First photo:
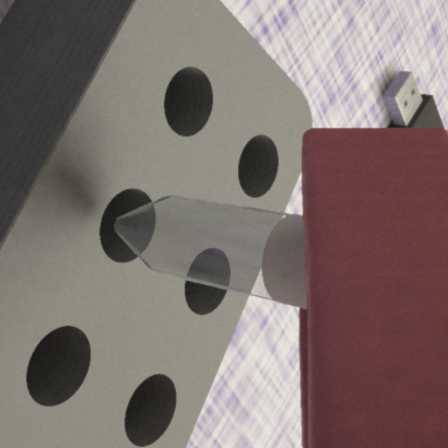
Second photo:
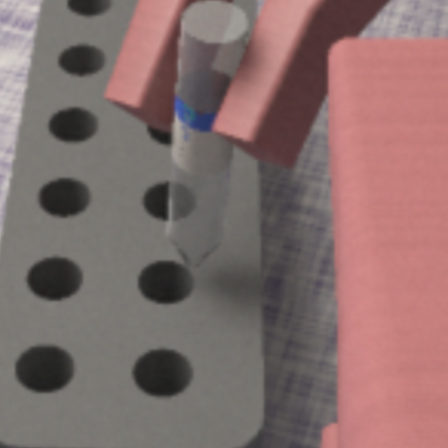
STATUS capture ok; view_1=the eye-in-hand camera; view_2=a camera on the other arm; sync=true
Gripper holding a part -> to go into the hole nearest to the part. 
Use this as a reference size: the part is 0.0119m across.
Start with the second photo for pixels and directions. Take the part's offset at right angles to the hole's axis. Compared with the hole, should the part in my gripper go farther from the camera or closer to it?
It should go closer to the camera.
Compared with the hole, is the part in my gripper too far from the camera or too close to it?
It's too far from the camera.
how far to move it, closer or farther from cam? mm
closer, 1.7 mm
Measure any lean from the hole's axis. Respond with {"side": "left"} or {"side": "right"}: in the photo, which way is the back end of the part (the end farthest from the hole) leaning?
{"side": "right"}
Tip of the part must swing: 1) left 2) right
2
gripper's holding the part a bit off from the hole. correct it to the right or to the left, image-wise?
to the left
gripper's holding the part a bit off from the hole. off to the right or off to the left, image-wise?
to the right
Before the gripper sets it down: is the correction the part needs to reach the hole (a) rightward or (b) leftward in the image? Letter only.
b
